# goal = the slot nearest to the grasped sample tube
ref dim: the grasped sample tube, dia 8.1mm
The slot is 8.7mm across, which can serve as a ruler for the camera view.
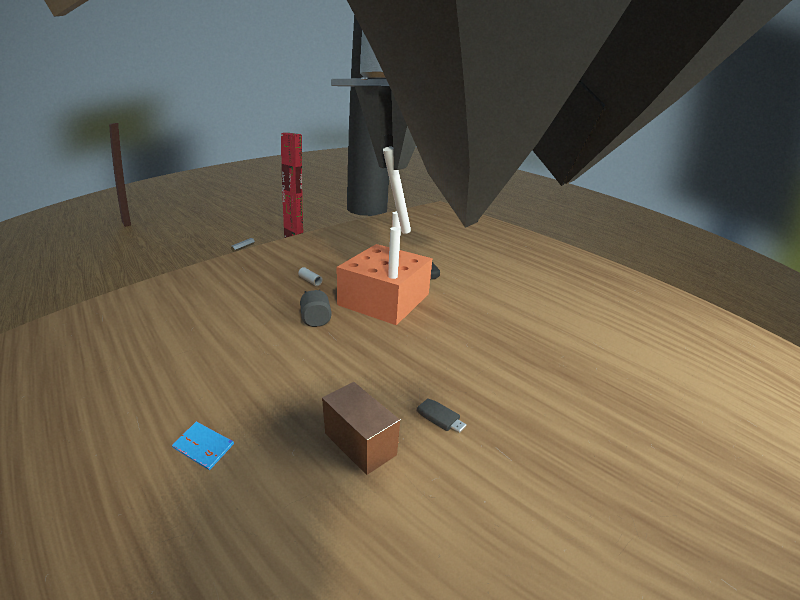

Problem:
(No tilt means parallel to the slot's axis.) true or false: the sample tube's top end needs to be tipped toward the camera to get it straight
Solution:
false
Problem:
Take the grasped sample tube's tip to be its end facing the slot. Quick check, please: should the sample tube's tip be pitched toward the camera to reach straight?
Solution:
Yes
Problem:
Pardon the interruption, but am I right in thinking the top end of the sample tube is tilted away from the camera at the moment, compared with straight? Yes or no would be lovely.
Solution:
No
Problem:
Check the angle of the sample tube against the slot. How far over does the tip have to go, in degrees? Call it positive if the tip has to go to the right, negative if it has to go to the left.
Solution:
-13°
